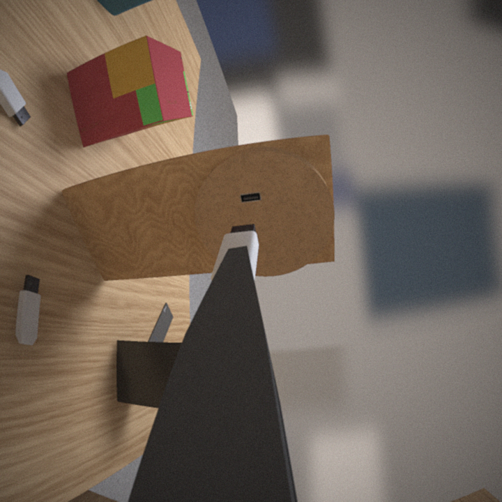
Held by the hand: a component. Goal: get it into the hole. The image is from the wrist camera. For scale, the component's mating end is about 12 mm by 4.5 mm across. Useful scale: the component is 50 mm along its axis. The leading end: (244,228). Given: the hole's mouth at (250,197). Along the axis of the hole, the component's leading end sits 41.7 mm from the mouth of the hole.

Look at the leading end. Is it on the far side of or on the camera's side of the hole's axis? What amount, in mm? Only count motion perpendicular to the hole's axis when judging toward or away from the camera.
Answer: far side, 0.3 mm

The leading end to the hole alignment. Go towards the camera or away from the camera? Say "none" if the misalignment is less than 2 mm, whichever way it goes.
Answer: none

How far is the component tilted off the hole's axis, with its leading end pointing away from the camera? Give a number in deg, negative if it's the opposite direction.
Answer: -0.2

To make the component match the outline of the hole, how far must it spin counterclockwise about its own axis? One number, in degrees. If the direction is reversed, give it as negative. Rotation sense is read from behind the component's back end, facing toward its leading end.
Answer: 0.0

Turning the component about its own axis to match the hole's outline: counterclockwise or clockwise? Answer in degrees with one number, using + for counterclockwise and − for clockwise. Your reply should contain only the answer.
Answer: 0.0

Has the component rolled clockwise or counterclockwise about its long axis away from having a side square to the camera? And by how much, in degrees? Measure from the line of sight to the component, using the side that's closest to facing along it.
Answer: counterclockwise, 21.2°

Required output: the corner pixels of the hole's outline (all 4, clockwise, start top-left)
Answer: (240,195), (259,192), (260,199), (241,202)

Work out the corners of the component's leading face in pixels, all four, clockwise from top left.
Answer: (231,226), (254,223), (256,231), (233,233)

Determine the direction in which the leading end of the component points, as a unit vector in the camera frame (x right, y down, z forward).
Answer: [0.08, -0.55, 0.83]

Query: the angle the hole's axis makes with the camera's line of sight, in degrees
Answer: 22.9°

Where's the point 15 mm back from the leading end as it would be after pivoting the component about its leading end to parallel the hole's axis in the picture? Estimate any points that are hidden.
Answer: (240,243)

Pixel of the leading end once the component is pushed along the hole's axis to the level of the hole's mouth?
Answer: (250,197)

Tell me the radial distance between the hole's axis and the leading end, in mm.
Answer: 0.3 mm
